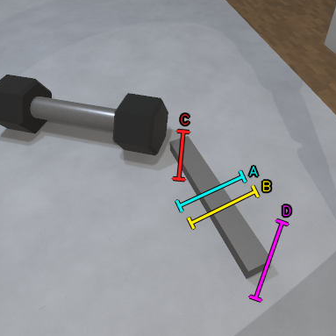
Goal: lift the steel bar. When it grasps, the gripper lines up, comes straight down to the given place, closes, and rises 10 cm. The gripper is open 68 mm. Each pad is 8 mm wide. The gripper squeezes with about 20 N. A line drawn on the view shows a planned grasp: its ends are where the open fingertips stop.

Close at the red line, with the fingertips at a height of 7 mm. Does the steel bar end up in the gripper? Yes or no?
No
